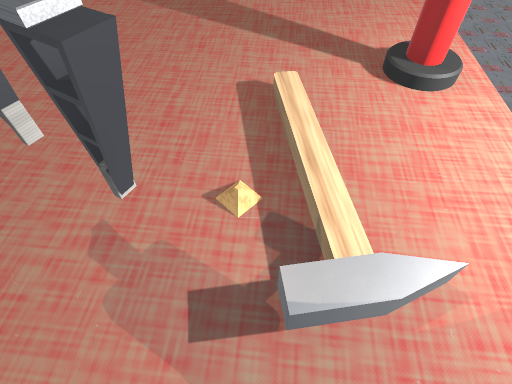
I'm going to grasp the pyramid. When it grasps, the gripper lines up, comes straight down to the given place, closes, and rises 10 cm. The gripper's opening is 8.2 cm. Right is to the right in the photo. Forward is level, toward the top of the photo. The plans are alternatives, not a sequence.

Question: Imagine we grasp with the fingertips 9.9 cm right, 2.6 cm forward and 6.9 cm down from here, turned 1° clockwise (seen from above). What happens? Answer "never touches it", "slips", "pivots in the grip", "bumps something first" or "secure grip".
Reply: slips

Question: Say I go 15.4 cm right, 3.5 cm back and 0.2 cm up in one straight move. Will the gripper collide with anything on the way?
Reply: No
